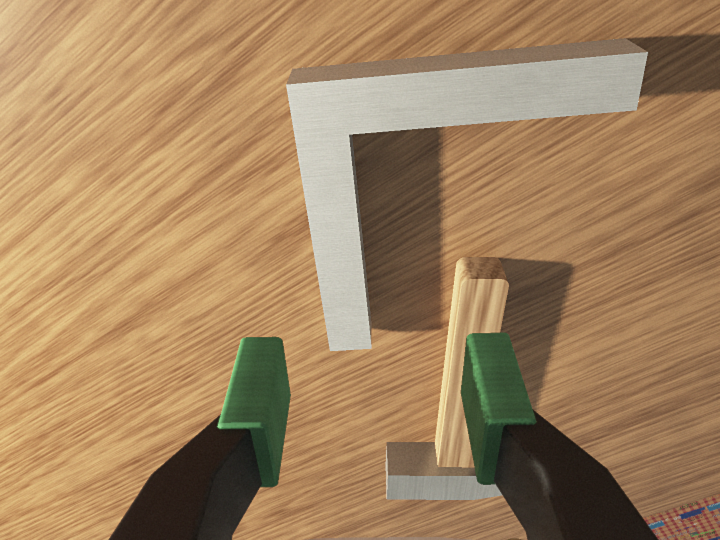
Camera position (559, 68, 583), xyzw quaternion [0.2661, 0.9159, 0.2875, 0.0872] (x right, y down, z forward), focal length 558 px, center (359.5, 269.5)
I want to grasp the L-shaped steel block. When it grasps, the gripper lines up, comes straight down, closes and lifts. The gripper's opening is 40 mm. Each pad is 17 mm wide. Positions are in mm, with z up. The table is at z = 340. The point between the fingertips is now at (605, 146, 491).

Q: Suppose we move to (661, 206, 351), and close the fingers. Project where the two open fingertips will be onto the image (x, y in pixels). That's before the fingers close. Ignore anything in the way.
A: (299, 285) and (377, 283)

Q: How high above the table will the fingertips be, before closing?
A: 11 mm

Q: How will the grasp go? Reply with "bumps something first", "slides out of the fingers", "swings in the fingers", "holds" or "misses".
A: swings in the fingers
